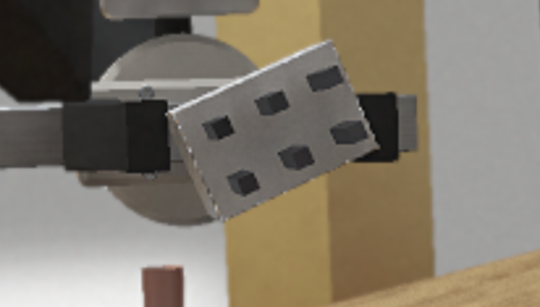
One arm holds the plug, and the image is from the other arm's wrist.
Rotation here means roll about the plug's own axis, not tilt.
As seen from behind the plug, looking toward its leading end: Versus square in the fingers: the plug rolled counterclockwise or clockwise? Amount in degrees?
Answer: 23 degrees clockwise
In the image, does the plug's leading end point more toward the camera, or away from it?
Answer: toward
